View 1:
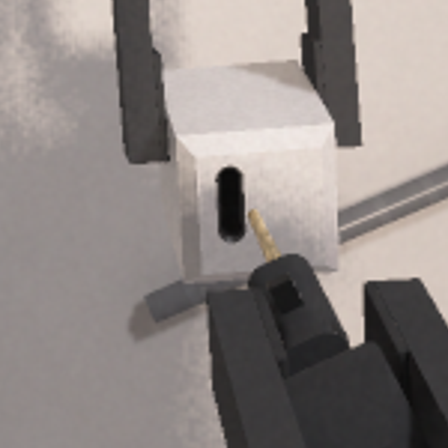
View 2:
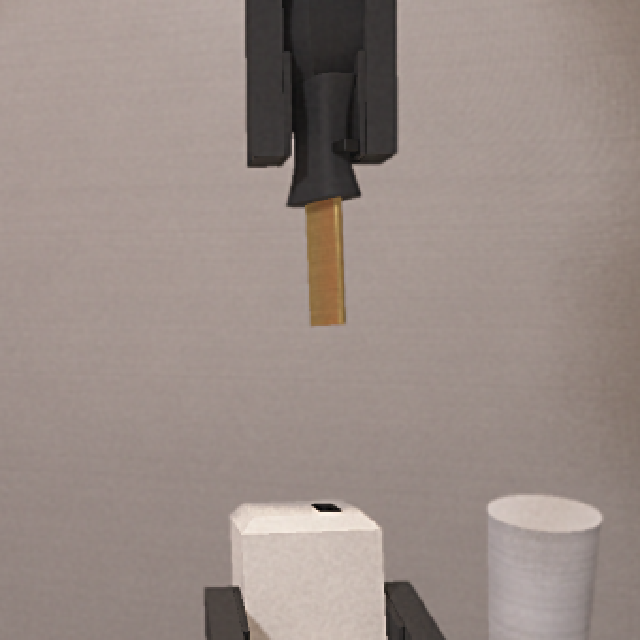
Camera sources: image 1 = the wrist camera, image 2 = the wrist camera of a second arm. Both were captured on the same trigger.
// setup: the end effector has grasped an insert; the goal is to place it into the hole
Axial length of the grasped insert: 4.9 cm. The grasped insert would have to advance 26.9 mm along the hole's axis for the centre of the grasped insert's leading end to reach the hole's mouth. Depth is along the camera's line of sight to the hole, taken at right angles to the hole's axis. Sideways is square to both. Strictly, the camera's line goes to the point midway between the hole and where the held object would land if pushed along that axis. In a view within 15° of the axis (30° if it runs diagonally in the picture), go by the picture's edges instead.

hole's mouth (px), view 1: (230, 204)
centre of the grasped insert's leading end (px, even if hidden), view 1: (266, 240)
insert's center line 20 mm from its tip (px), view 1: (304, 325)
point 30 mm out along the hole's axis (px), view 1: (275, 321)
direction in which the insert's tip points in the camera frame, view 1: [0.02, -0.23, 0.97]
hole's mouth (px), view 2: (326, 507)
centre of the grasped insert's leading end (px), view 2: (327, 325)
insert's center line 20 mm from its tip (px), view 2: (322, 184)
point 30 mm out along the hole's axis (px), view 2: (317, 307)
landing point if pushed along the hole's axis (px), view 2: (336, 515)
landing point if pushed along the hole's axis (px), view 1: (227, 144)
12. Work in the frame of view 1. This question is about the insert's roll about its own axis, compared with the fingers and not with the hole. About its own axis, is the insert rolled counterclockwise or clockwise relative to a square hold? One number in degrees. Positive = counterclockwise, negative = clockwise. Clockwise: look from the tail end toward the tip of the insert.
23
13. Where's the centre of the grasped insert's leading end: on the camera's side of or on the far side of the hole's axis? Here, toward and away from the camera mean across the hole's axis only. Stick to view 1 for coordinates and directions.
camera's side
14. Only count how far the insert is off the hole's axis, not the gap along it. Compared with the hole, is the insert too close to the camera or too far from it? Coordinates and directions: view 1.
Too close
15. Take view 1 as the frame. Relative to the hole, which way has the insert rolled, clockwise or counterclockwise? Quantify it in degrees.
counterclockwise, 23 degrees
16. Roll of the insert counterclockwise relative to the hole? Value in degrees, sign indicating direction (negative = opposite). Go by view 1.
23
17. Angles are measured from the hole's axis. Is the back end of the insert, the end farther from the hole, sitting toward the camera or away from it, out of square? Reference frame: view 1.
Toward the camera
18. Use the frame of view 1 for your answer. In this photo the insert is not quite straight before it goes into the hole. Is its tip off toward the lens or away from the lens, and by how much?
Away from the lens, 2°
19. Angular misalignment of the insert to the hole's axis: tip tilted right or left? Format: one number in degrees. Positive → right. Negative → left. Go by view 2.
0
